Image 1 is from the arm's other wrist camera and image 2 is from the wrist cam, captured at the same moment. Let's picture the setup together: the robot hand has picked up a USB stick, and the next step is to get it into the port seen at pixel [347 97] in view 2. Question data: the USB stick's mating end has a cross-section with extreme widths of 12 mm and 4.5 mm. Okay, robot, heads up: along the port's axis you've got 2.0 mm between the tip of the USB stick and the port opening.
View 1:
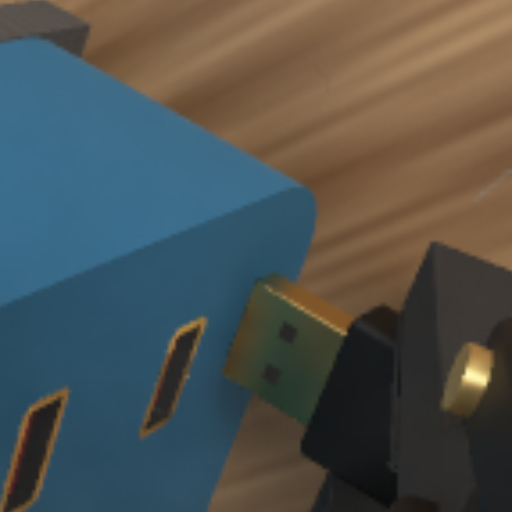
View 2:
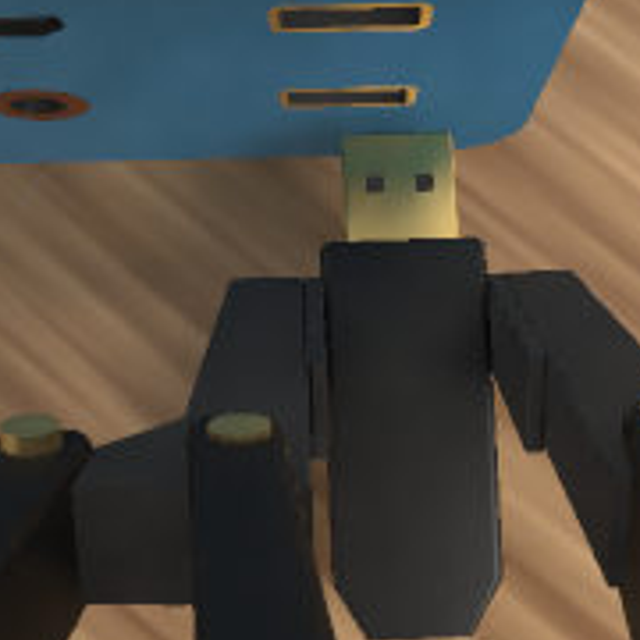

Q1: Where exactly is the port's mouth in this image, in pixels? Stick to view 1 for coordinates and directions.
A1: (172, 377)

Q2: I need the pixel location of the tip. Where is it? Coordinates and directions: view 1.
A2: (246, 322)

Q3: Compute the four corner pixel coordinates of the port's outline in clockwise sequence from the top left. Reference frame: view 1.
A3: (176, 335), (201, 322), (168, 416), (143, 431)

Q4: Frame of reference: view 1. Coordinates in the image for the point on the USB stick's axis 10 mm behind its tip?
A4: (322, 368)

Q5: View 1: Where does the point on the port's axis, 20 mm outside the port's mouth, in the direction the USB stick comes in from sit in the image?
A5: (327, 478)

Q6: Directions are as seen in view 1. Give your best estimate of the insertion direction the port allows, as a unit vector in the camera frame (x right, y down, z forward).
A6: [-0.83, -0.51, 0.23]

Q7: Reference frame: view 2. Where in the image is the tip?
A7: (395, 138)

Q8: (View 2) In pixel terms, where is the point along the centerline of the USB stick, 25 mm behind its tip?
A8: (407, 365)

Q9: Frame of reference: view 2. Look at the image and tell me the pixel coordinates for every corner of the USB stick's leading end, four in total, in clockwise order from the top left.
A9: (341, 134), (452, 130), (448, 141), (340, 145)

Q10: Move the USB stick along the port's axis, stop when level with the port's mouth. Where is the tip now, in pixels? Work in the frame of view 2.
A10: (395, 120)

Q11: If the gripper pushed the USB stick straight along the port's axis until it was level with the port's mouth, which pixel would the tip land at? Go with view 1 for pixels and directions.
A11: (231, 312)

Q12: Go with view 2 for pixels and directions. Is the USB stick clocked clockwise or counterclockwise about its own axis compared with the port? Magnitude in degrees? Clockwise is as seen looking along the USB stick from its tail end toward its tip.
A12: 1° clockwise

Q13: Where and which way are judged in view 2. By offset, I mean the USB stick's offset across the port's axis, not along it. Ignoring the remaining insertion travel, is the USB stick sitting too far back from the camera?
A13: Yes.

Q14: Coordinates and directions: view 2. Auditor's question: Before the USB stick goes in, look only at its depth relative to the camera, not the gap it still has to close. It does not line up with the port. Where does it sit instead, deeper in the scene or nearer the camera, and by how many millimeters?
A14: Deeper in the scene, 9.3 mm

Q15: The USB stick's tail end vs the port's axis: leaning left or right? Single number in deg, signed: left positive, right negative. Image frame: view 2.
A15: -1
